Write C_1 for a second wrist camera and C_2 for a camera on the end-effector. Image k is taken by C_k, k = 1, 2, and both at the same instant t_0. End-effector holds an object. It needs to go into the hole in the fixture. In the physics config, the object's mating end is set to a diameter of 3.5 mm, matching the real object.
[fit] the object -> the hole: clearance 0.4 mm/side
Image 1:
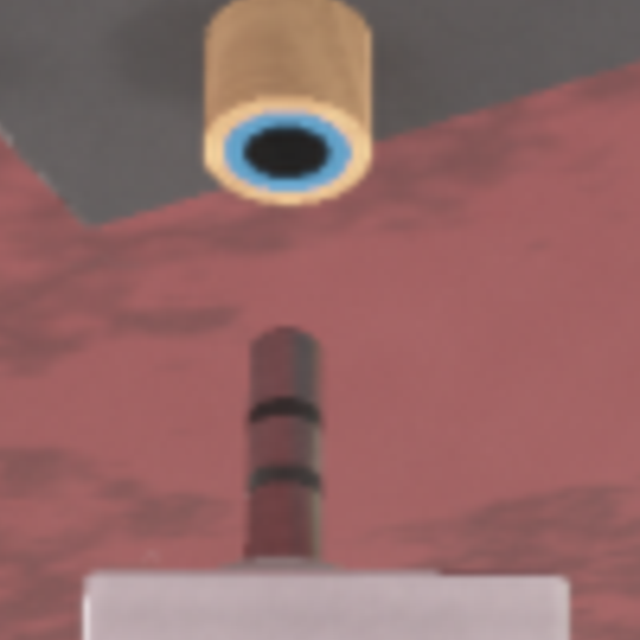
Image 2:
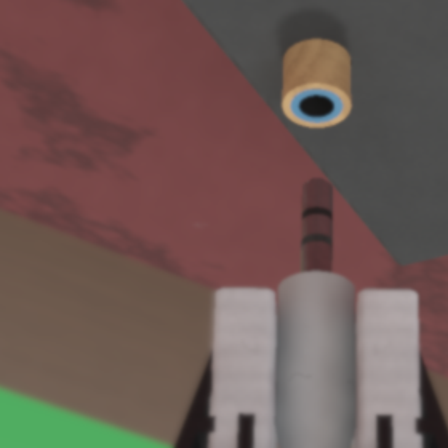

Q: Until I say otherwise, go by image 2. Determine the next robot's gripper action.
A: It's lined up and straight, so guide it straight in.
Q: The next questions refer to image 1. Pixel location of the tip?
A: [286, 341]
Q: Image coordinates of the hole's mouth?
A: [287, 152]
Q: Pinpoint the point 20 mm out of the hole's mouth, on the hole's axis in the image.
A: [281, 510]
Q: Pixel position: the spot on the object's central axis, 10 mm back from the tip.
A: [283, 527]
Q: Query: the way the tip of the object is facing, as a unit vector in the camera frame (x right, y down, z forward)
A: [0.00, -0.92, 0.39]
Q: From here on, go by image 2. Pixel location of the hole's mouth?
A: [316, 106]
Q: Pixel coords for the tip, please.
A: [317, 184]
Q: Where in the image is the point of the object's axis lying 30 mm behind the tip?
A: [315, 425]
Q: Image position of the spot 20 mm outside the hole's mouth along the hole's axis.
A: [315, 251]
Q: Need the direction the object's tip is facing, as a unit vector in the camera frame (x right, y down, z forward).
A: [0.00, -0.92, 0.39]
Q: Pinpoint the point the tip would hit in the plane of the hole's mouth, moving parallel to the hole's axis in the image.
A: [317, 106]
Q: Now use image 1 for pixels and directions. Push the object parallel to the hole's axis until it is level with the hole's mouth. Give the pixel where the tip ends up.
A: [289, 150]
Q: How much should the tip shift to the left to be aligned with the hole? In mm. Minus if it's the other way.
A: 0
